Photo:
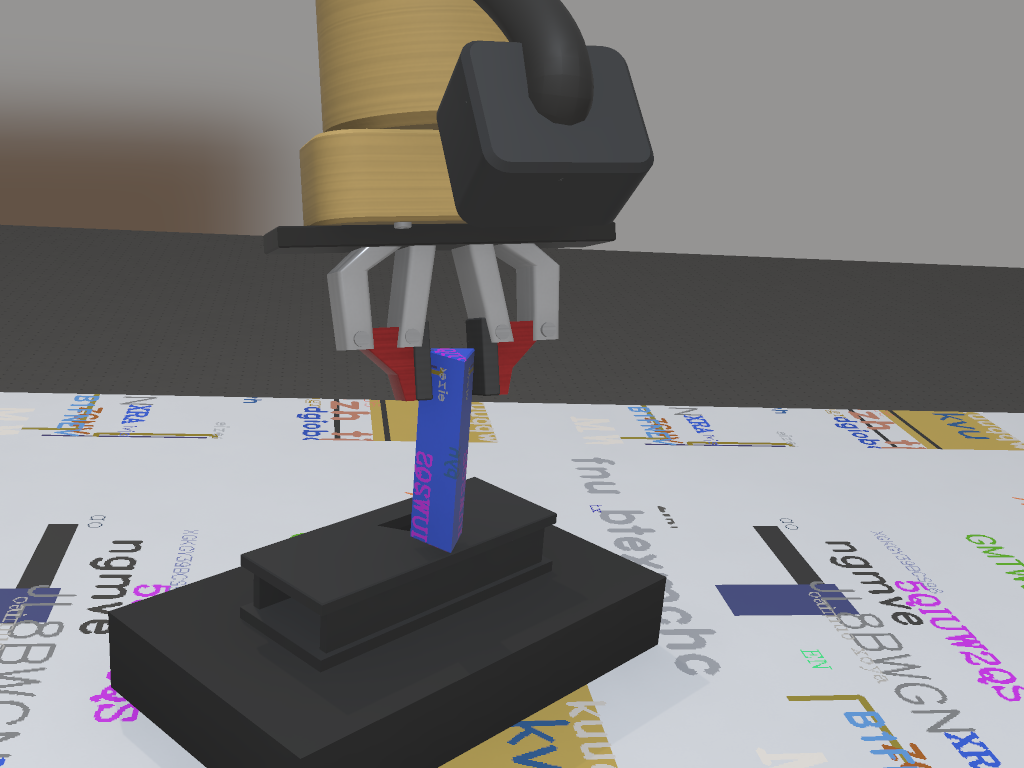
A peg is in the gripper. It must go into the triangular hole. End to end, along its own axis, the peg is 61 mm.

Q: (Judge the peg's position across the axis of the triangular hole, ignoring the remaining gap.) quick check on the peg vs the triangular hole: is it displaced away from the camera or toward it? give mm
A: toward the camera, 17.2 mm

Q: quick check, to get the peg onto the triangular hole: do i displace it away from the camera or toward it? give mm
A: away from the camera, 17.2 mm

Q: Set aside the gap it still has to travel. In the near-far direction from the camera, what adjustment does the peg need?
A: Move it farther from the camera.

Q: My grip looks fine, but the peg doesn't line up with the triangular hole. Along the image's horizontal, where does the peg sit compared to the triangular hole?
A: To the right of it.

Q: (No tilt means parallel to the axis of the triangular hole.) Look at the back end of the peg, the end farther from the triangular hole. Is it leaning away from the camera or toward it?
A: Away

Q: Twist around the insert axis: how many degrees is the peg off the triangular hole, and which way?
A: 26°, clockwise

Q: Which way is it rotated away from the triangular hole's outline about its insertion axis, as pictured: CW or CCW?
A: CW

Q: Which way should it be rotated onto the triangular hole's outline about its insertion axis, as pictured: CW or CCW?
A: CCW
